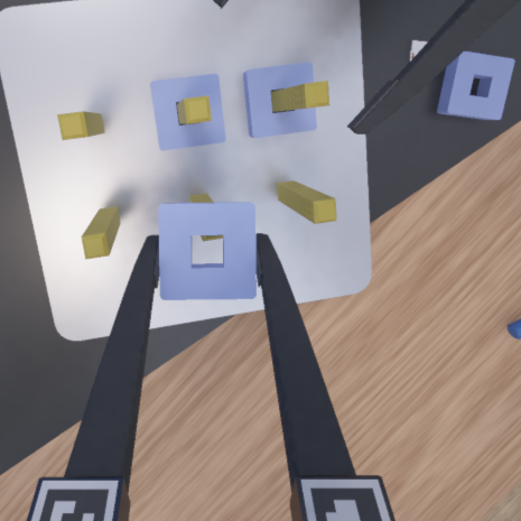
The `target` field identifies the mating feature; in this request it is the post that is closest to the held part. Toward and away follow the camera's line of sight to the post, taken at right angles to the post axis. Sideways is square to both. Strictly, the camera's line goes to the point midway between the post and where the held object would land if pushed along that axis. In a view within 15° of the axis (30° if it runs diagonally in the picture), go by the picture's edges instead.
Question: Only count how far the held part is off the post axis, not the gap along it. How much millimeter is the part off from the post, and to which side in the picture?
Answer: 5.0 mm to the left
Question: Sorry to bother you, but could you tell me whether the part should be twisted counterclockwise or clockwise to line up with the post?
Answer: Counterclockwise
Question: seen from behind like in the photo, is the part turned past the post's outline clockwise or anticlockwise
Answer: clockwise
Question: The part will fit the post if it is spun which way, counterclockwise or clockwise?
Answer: counterclockwise
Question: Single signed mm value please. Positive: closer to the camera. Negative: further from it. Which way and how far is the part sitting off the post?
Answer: -1.3
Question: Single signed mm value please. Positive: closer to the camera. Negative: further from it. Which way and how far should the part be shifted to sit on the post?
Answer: 1.3
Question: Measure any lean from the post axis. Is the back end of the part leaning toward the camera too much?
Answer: Yes
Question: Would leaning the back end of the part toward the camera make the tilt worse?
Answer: Yes
